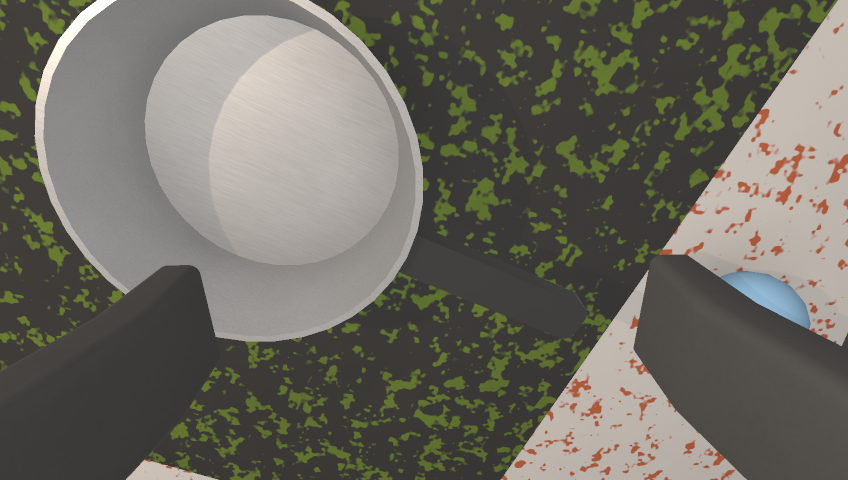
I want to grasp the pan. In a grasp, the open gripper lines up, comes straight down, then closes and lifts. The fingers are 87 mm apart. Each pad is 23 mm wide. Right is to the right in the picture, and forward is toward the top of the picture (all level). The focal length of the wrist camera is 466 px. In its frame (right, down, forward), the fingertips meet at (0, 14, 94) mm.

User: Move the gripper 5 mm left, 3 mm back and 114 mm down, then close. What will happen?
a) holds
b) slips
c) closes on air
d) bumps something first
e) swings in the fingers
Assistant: c
